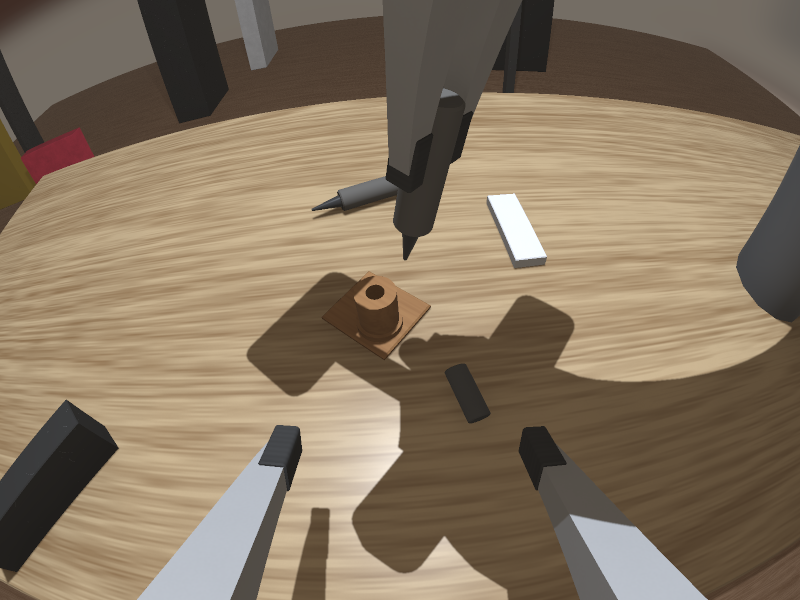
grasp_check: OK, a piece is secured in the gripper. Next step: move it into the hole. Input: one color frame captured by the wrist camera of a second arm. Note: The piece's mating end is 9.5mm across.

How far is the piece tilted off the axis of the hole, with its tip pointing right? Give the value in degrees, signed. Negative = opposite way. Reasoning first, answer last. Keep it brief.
Tip at [405, 259]
50 mm back along its center line: [423, 172]
If it were straight, that would be at [399, 167]
The difference has a component of 23.2 px right
At about 2.68 px/mm, that's 23.2 / 2.68 = 8.7 mm
Its tail end leans asin(8.7 / 50) = 10° that way, so its tip points left
So: -10
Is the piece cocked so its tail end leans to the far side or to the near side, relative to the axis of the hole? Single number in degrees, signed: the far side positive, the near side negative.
-4
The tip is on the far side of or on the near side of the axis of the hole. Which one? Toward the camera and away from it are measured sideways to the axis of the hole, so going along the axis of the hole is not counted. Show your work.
Tip at [405, 259], hole at [375, 292]
Gap along the axis ≈ 29.1 mm
Pushed straight in, it lands at [407, 297]
Its miss has a component of 9.4 px to the near side
Scale that way ≈ 1.5 px/mm
Offset = 9.4 / 1.5 = 6.3 mm
So: near side
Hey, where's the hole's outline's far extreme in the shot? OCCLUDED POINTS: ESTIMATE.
[374, 284]
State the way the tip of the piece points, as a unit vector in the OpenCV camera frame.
[-0.13, 0.56, 0.82]
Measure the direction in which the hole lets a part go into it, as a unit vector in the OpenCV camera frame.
[0.05, 0.61, 0.79]
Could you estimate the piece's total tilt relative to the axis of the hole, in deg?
11
